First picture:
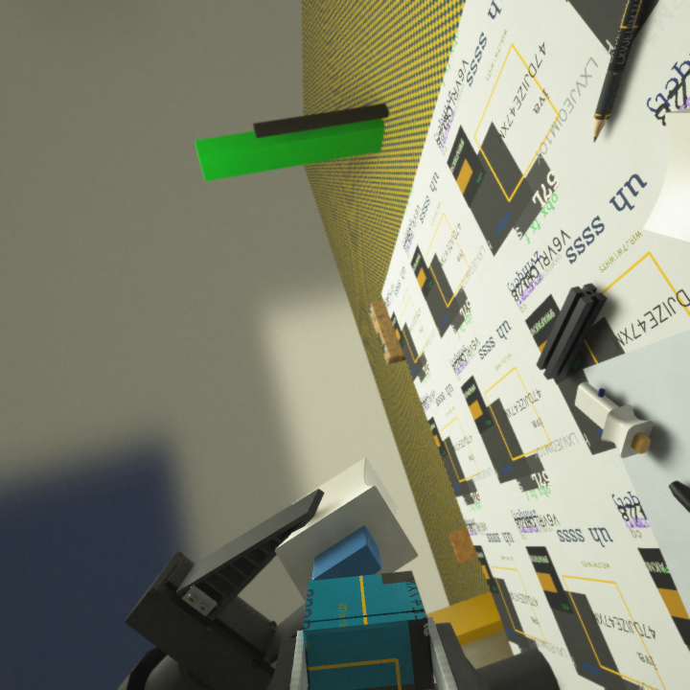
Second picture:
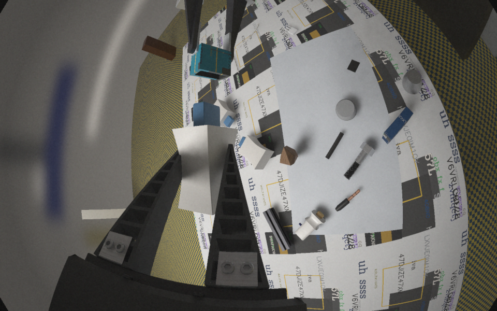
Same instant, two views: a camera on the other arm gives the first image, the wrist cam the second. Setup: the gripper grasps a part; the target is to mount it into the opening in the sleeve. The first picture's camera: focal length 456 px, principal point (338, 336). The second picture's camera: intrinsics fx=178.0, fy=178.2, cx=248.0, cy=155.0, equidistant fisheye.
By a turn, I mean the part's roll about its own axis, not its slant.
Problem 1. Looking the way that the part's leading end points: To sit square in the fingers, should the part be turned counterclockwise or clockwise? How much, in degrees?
21 degrees clockwise
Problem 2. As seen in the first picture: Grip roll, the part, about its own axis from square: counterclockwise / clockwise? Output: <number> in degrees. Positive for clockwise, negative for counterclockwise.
21
